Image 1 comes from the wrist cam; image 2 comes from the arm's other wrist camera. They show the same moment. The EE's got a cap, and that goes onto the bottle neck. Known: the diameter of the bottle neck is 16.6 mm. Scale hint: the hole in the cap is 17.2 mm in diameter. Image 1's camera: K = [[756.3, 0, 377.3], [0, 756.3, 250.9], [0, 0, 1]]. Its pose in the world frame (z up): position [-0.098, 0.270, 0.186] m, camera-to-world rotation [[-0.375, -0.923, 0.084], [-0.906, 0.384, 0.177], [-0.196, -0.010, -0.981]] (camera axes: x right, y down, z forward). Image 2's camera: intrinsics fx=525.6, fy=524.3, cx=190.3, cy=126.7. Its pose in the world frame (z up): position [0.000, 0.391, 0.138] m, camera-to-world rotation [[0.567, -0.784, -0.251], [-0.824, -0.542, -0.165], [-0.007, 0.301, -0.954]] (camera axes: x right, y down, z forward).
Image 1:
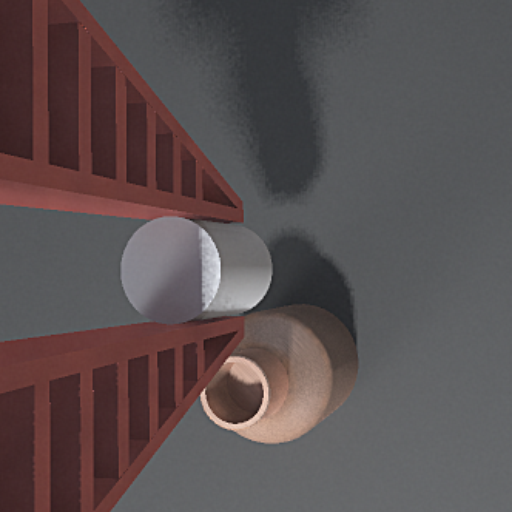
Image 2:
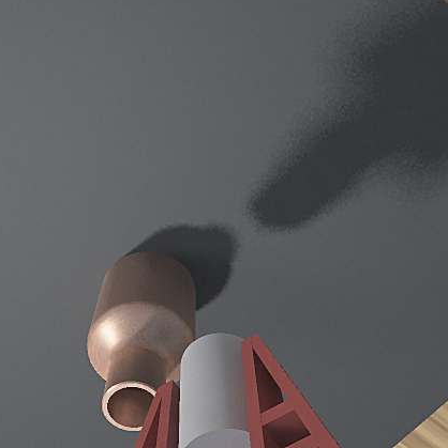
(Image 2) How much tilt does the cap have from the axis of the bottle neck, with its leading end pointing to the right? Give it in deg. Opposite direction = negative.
0
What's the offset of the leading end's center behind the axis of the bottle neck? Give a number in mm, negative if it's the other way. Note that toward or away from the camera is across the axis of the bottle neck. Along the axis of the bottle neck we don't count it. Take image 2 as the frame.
-16
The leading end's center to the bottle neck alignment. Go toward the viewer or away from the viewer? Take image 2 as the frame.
away
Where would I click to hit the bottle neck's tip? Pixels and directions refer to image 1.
(234, 392)
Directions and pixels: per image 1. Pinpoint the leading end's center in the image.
(229, 269)
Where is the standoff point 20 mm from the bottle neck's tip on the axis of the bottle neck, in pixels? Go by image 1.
(194, 410)
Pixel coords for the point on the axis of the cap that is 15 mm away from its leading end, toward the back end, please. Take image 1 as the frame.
(200, 269)
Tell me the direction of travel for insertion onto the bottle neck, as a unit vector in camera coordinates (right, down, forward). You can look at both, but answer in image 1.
[0.20, 0.01, 0.98]
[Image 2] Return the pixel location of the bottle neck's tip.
(132, 407)
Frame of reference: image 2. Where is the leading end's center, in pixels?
(219, 364)
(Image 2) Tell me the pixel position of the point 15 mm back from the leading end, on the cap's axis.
(223, 413)
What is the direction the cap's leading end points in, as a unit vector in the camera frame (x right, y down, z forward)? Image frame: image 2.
[0.00, -0.30, 0.96]
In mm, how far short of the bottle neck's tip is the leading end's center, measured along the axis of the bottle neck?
1 mm
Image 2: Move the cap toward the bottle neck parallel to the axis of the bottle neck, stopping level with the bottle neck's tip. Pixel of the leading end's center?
(219, 360)
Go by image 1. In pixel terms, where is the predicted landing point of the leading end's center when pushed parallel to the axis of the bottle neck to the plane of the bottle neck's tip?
(232, 269)
